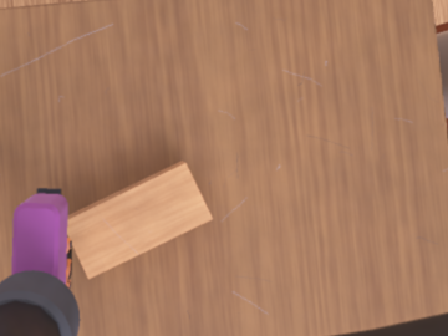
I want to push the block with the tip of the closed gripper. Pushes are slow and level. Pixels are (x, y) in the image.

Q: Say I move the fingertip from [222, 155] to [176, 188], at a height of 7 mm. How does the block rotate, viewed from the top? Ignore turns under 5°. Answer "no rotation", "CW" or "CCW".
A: no rotation

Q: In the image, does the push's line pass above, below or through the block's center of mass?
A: Through it
